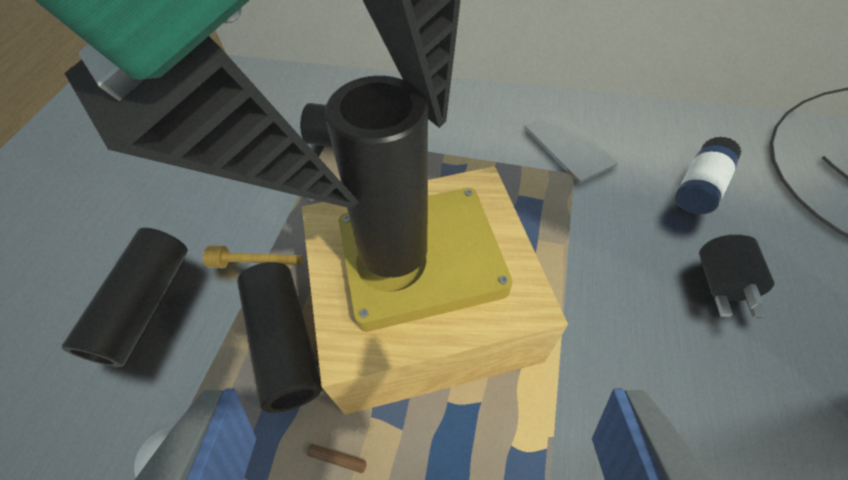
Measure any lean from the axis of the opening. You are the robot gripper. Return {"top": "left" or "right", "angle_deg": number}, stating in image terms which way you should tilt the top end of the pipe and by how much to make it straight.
{"top": "left", "angle_deg": 2}
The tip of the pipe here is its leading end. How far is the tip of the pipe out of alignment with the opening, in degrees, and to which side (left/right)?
2 degrees, left
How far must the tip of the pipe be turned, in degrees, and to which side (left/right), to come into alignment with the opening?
2 degrees, right
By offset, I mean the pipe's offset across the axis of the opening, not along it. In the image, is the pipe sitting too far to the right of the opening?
Yes
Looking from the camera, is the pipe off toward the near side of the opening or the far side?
Near side
